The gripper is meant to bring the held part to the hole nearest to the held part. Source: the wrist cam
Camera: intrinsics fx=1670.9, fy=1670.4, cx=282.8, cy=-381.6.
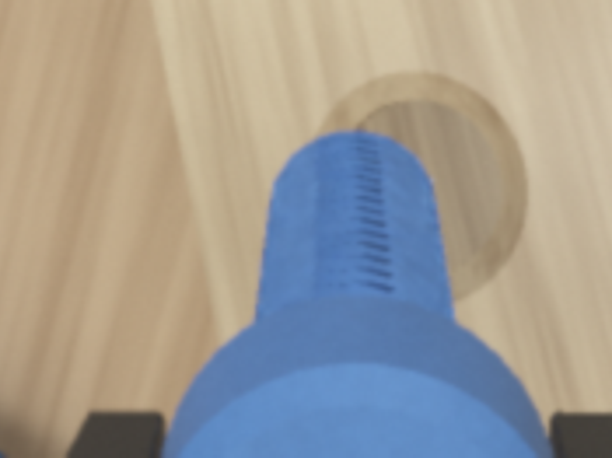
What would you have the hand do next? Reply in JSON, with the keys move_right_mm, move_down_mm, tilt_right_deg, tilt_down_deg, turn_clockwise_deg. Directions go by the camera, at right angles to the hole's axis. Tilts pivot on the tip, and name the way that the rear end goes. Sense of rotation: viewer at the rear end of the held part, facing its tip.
{"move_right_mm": 3.4, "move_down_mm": -1.4, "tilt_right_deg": -9, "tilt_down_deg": -17, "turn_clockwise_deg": 0}
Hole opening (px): [414, 187]
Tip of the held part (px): [352, 211]
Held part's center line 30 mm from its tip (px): [356, 412]
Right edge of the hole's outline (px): [500, 187]
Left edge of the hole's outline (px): [330, 187]
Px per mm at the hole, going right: 13.5
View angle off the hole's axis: 7°

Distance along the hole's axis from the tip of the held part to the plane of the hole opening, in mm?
Unclear when looking along the axis: about 6 to 20 mm. A side view would settle it.
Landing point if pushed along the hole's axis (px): [369, 207]
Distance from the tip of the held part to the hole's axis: 4 mm
